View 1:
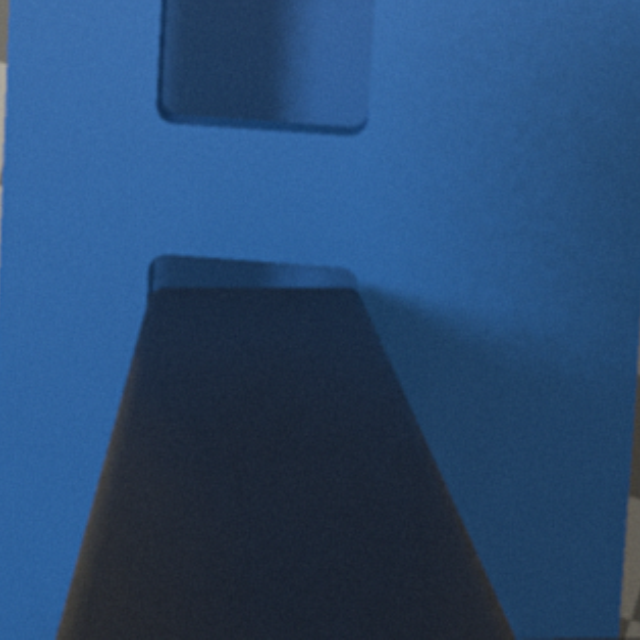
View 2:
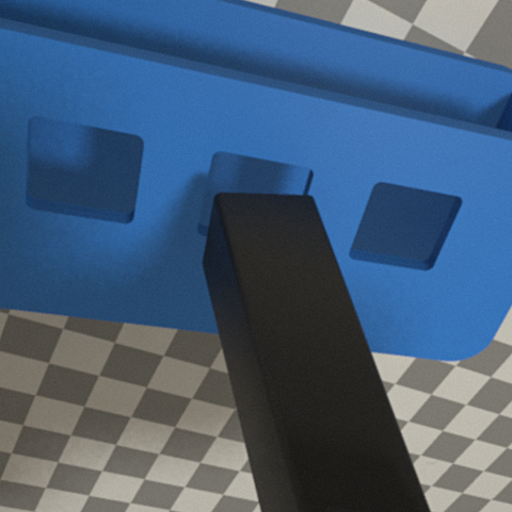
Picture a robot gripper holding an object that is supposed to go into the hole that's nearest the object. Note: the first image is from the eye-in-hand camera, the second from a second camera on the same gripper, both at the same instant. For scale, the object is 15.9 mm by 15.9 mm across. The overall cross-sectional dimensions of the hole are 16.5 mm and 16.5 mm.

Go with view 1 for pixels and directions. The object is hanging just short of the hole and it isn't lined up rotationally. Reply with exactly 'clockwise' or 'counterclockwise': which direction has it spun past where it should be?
counterclockwise
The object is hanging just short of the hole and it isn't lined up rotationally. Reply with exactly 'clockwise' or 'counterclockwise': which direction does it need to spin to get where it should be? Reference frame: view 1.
clockwise
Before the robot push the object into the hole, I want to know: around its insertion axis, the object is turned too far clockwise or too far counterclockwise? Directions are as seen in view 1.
Too far counterclockwise
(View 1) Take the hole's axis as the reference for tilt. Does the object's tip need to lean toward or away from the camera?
It needs to lean toward the camera.
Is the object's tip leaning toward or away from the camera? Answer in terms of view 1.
It's leaning away from the camera.
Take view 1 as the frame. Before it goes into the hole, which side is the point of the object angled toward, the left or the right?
It's angled toward the left.
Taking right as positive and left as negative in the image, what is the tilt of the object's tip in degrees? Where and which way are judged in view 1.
-4°
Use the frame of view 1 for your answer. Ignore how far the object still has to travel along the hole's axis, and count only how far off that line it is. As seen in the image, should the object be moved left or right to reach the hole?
Left
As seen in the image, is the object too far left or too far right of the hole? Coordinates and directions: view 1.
Too far right
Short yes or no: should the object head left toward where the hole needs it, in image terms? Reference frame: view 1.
Yes
